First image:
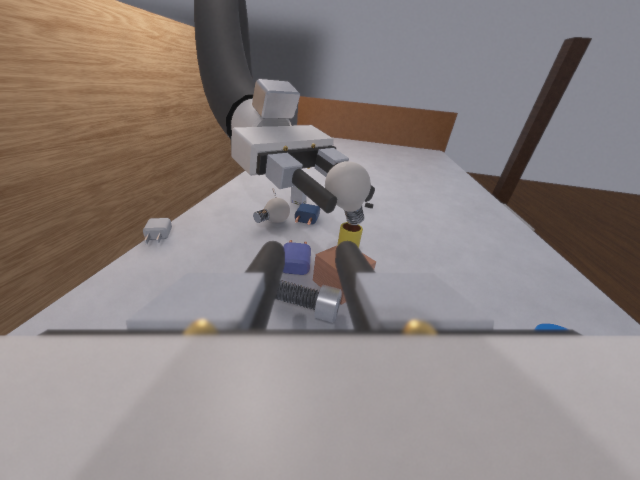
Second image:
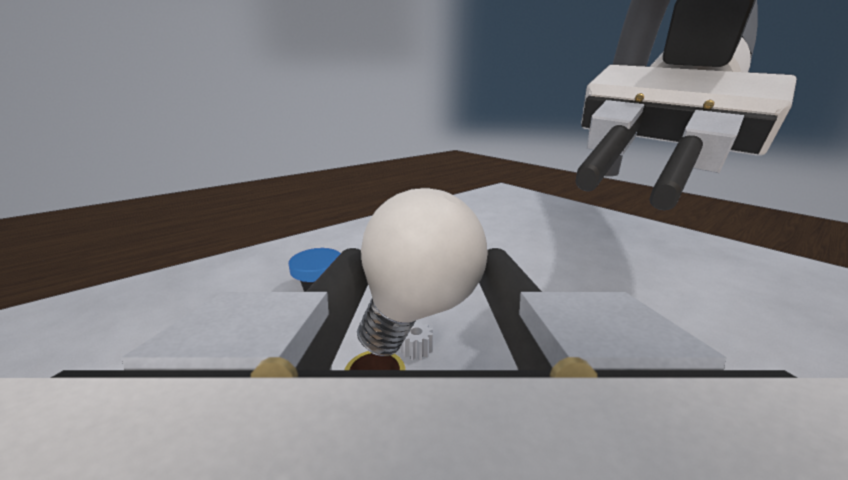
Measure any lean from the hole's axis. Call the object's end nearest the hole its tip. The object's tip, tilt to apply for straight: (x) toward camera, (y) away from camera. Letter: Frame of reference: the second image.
x
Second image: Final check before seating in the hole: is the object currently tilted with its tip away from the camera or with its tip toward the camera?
It is tilted with its tip 9° away from the camera.
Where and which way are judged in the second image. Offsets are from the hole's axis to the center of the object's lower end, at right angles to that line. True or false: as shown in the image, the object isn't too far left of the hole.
True
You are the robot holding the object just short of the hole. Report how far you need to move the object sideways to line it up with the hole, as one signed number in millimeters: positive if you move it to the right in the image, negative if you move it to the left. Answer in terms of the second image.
-2 mm
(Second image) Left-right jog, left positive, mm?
2 mm
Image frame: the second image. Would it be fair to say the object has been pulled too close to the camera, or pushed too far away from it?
pushed
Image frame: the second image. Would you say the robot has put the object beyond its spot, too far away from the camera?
Yes
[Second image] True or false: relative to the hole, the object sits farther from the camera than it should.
True
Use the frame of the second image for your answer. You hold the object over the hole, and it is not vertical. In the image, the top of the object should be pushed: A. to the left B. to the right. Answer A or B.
A
